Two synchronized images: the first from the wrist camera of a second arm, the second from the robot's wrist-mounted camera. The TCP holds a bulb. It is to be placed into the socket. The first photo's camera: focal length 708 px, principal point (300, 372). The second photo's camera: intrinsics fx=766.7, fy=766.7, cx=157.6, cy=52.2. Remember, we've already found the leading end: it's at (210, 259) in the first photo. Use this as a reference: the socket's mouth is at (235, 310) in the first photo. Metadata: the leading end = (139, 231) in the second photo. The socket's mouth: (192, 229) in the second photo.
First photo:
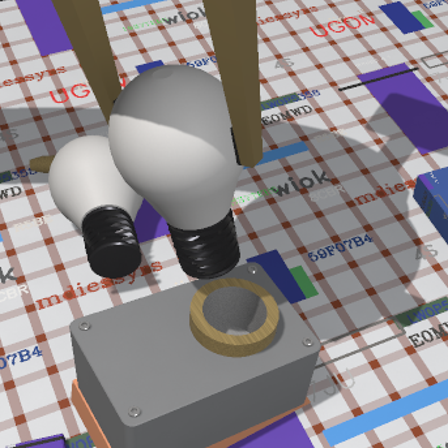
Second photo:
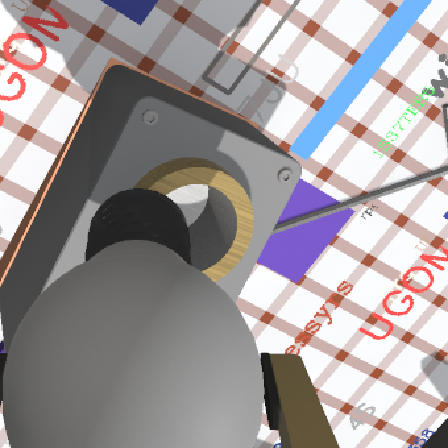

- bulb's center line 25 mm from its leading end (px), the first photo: (197, 210)
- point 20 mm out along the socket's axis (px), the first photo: (239, 276)
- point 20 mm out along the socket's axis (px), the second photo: (215, 262)
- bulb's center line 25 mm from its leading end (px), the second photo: (137, 288)
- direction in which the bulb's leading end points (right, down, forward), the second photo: [0.00, -0.29, 0.96]
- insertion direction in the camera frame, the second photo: [-0.25, -0.20, 0.95]
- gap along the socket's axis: 12 mm
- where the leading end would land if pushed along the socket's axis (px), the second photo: (128, 212)
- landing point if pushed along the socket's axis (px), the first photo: (208, 280)
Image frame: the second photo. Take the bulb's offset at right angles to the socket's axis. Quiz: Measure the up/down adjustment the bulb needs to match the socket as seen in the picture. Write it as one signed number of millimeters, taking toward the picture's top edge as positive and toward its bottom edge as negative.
-7 mm
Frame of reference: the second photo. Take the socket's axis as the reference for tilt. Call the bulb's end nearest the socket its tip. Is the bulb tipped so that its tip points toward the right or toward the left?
Its tip points toward the right.
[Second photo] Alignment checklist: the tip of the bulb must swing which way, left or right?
left
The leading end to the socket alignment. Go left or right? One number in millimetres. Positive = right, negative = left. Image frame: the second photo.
18
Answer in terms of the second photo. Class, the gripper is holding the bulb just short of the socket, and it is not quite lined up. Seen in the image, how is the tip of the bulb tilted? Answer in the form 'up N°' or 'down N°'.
up 5°
